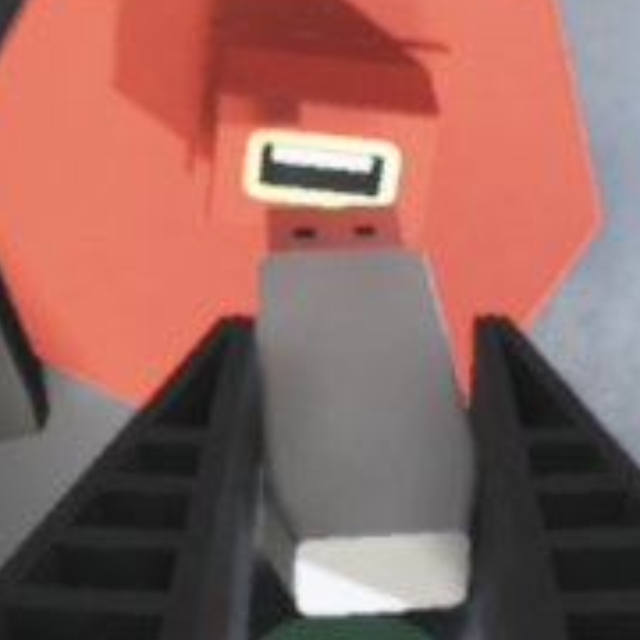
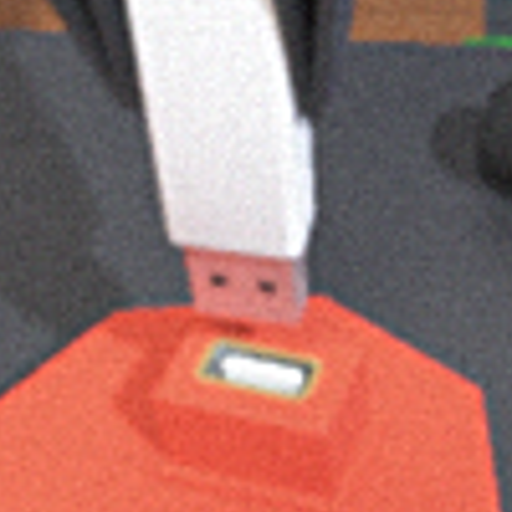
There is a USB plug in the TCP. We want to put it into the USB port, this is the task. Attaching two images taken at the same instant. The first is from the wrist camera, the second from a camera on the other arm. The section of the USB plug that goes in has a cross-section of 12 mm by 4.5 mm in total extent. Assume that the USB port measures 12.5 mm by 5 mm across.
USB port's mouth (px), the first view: x=321, y=170
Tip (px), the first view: x=330, y=224
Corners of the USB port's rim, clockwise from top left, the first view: x=261, y=140, x=387, y=154, x=380, y=199, x=255, y=185
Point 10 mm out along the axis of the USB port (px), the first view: x=323, y=216
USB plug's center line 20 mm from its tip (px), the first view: x=347, y=341
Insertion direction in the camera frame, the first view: [-0.04, -0.34, 0.94]
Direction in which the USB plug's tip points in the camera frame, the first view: [-0.09, -0.34, 0.94]
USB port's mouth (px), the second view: x=258, y=369
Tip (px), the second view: x=251, y=305
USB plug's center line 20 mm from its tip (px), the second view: x=235, y=167
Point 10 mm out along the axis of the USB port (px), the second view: x=247, y=310
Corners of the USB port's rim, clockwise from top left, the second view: x=218, y=344, x=314, y=365, x=300, y=395, x=202, y=373
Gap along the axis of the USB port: 11 mm
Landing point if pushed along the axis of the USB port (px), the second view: x=263, y=372
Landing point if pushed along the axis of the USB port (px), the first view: x=328, y=172
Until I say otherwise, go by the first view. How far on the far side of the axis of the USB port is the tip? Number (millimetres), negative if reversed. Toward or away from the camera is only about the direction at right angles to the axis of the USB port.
0
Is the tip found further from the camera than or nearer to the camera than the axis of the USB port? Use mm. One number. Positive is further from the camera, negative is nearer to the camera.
0
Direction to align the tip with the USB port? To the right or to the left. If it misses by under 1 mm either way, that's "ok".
ok
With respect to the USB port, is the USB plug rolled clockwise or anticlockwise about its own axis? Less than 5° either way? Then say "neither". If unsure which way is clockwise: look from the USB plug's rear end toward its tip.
Anticlockwise
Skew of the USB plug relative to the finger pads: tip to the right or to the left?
Left
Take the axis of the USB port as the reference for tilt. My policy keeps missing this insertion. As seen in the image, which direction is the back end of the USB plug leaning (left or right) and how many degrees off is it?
Right, 3 degrees
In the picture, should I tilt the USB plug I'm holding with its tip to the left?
No
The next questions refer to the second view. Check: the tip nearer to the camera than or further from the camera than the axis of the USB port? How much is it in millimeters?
1 mm nearer
